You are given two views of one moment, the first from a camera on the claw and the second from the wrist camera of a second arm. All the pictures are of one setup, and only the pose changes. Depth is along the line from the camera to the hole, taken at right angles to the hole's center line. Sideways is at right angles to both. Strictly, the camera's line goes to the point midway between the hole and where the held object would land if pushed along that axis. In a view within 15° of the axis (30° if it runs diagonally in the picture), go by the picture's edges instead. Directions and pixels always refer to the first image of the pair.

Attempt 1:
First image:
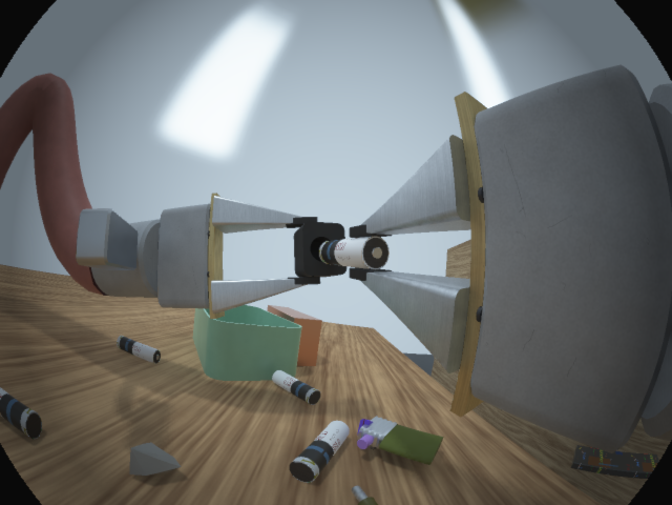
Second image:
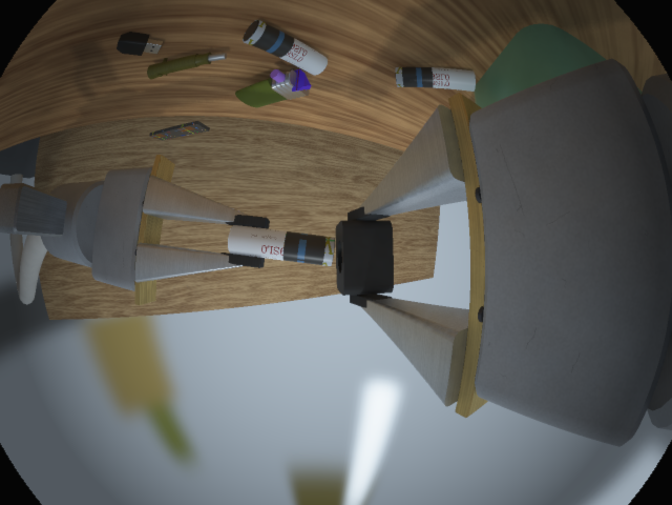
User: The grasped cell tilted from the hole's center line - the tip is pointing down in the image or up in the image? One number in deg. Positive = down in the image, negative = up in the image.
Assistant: -8
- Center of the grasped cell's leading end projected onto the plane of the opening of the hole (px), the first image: x=327, y=253

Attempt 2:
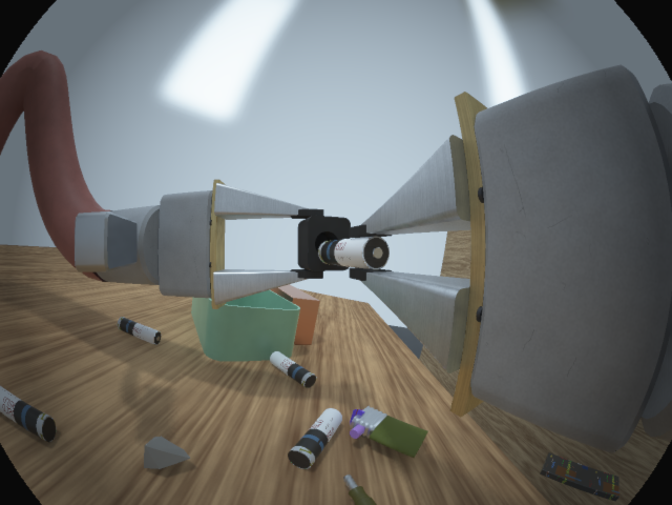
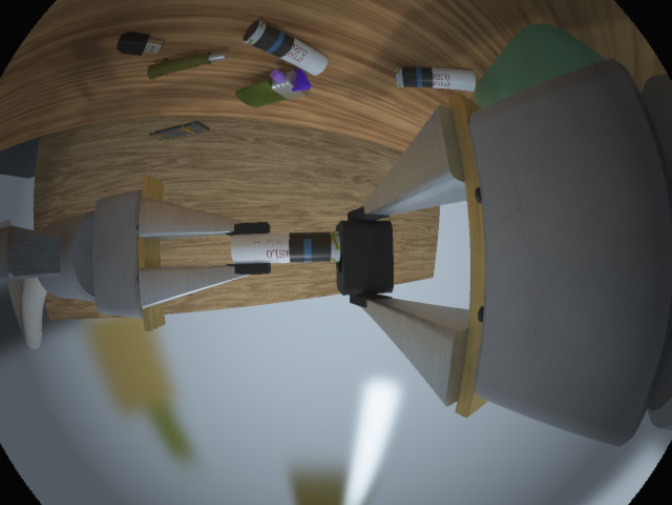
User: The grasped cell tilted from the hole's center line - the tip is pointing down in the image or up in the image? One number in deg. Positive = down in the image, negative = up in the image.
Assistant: 0
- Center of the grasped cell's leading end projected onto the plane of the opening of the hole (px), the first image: x=328, y=252

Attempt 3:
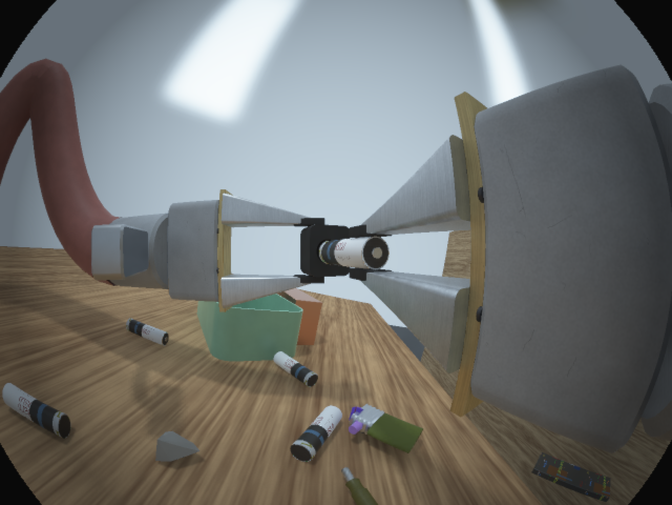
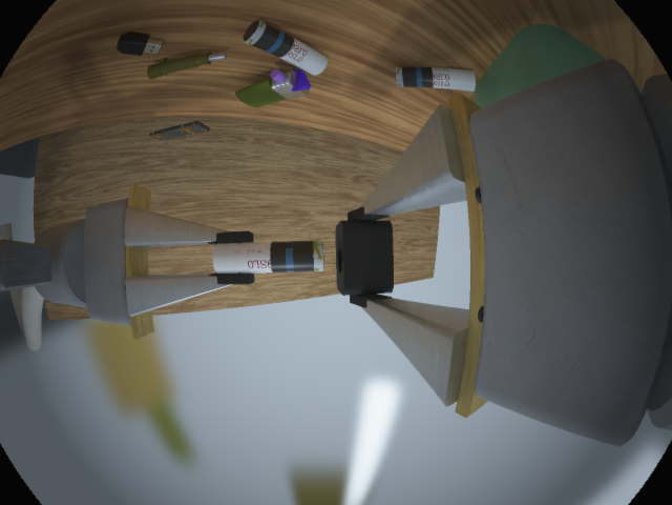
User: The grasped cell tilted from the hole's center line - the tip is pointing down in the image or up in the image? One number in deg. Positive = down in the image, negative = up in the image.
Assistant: 0
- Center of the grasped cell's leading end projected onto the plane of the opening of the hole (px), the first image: x=324, y=252

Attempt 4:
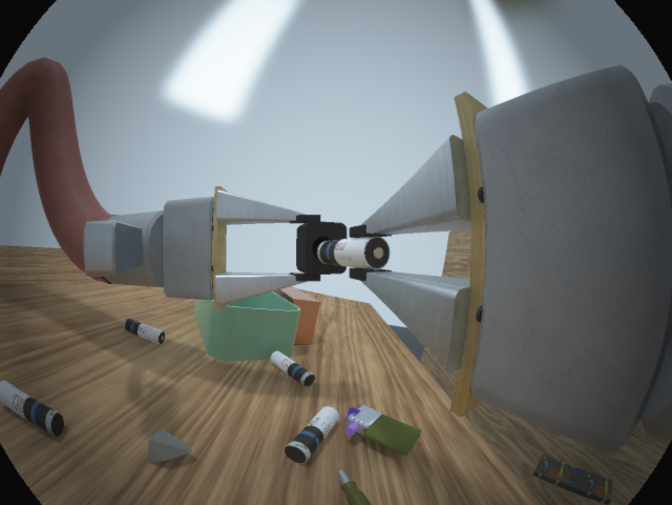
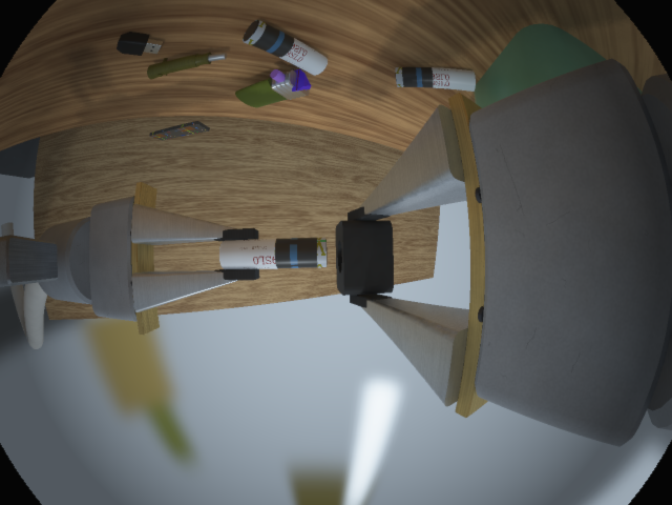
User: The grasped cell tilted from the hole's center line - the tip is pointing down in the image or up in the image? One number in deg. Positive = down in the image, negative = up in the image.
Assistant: 0
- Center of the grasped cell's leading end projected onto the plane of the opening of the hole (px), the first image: x=324, y=252

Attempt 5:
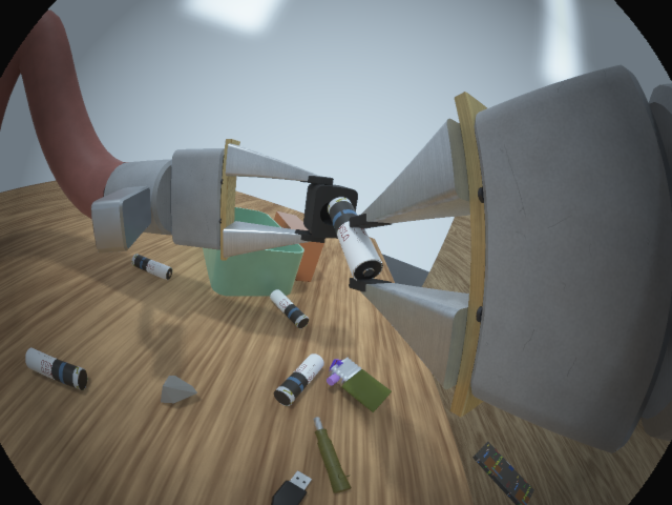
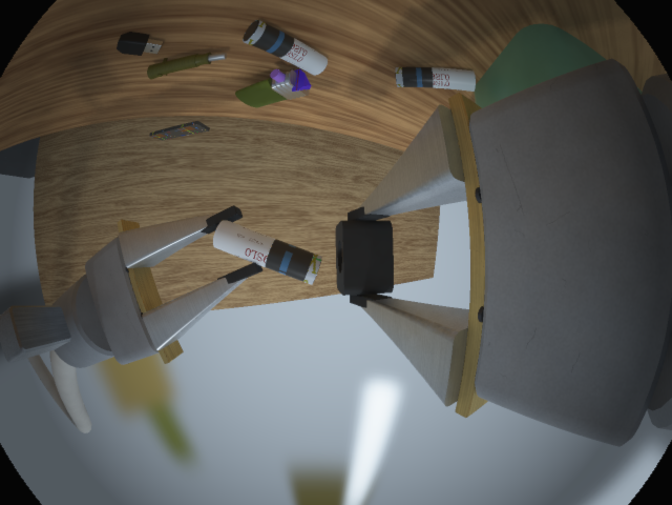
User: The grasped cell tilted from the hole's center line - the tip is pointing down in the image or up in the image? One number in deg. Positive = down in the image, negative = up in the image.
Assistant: -21
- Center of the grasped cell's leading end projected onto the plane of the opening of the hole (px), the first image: x=333, y=204

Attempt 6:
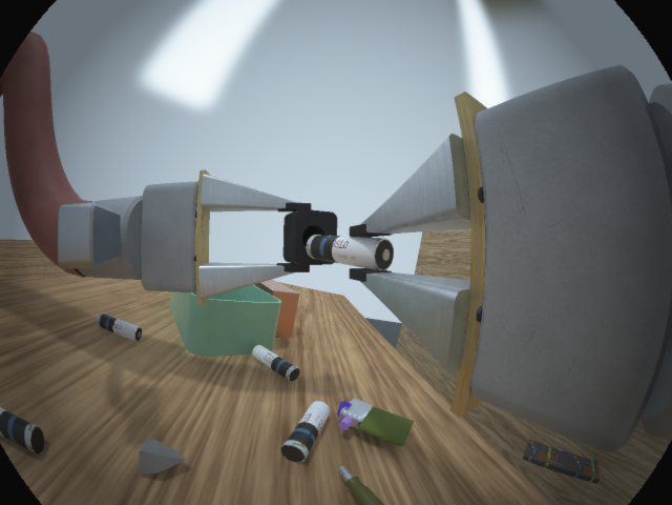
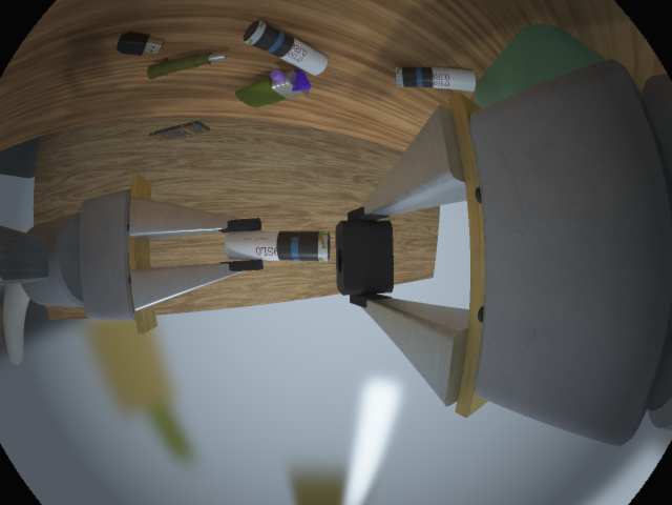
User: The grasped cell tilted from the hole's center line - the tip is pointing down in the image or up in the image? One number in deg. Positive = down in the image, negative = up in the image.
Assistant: -3
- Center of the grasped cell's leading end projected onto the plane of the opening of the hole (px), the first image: x=312, y=246
